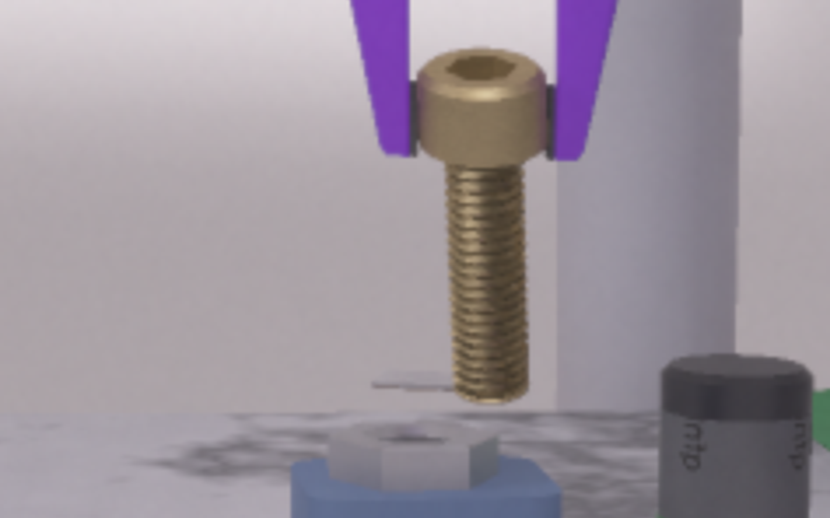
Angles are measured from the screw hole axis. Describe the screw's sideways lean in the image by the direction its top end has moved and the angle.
Left, 2°
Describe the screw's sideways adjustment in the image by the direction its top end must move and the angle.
Right, 2°
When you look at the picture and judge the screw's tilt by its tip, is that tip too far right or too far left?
The tip is too far right.
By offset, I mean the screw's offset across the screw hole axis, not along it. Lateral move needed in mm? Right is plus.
-15.5 mm
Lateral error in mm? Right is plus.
15.5 mm
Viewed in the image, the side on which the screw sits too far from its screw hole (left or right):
Right
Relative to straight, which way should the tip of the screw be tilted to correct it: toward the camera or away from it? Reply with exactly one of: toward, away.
toward
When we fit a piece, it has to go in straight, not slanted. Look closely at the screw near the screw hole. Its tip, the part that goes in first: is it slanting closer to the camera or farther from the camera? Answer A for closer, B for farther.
B
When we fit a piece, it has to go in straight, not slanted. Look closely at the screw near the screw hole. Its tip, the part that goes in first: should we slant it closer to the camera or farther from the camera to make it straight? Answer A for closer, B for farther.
A
